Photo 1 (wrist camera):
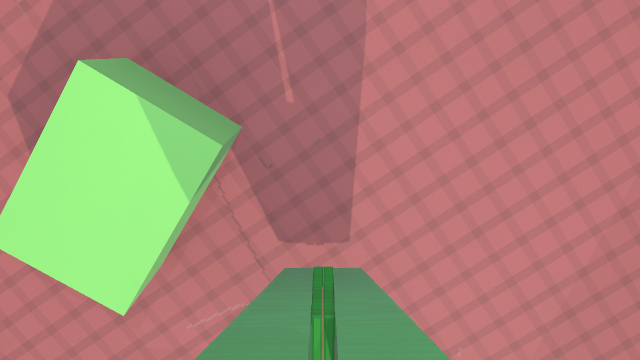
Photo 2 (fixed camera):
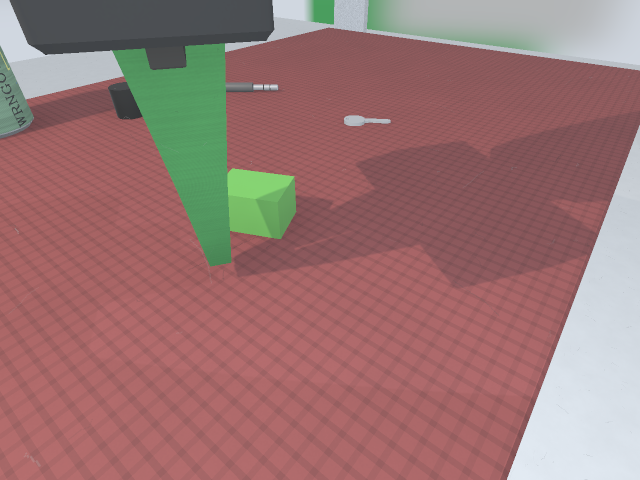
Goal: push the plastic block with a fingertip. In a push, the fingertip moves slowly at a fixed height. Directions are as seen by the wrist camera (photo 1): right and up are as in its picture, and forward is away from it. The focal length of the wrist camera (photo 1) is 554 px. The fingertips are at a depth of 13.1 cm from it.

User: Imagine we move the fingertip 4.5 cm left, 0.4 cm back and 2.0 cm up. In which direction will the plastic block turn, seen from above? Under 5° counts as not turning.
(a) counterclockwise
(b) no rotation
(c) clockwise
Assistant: c

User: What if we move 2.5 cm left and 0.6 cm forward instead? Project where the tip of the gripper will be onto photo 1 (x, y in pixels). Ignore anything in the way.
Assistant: (221, 281)

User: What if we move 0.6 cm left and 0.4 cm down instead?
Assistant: (297, 303)
